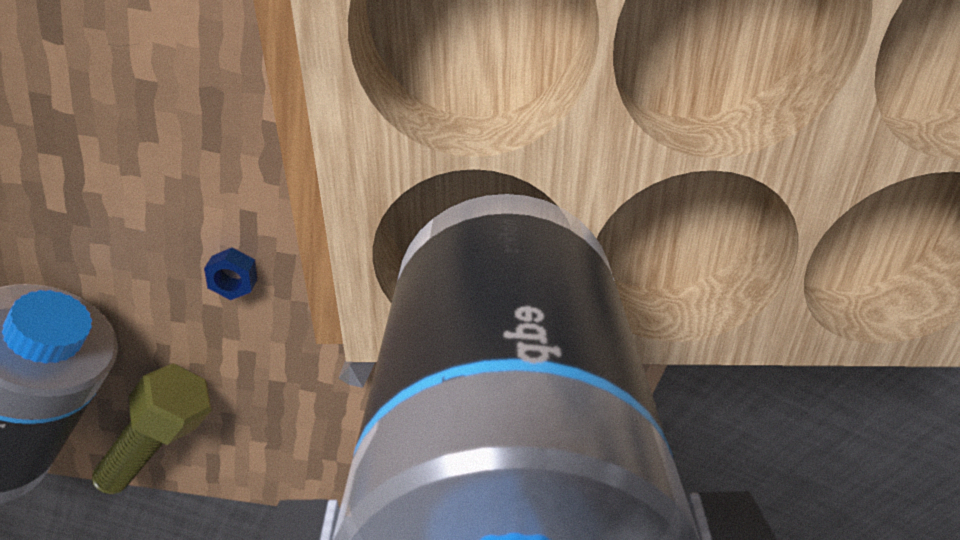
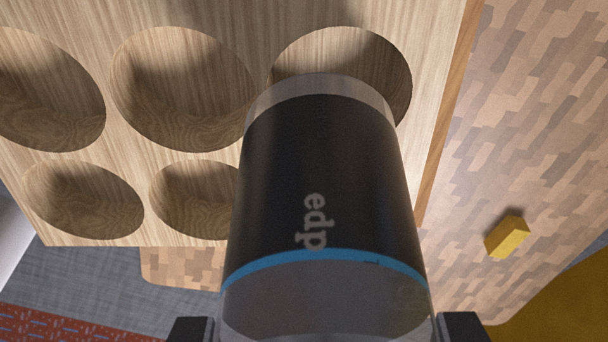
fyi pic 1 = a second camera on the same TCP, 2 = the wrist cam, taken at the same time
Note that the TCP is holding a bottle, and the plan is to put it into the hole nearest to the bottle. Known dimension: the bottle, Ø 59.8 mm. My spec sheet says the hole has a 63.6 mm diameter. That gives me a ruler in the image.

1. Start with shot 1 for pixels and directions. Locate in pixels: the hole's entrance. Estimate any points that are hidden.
(474, 262)

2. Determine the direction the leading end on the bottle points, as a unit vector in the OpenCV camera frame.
[0.01, -0.48, 0.88]

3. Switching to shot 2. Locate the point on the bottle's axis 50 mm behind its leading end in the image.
(321, 234)

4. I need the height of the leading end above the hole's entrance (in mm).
19.6 mm

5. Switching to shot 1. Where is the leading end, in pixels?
(504, 289)

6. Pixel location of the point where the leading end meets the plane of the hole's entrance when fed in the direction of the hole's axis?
(503, 252)

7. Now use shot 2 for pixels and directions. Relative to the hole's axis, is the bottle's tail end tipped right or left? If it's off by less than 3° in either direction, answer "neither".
neither

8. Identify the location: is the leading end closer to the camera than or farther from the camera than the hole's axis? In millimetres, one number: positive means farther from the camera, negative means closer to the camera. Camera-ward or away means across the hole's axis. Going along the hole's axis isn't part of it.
3.0

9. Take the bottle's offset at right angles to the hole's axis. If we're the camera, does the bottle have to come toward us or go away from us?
toward us

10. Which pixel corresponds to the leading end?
(319, 131)

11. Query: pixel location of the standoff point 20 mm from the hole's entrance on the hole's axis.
(341, 124)

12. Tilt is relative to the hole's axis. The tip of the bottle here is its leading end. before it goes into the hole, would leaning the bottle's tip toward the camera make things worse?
yes

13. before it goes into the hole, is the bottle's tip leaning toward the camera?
yes

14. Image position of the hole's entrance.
(338, 97)

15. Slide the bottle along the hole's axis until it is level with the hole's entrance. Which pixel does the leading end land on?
(318, 104)
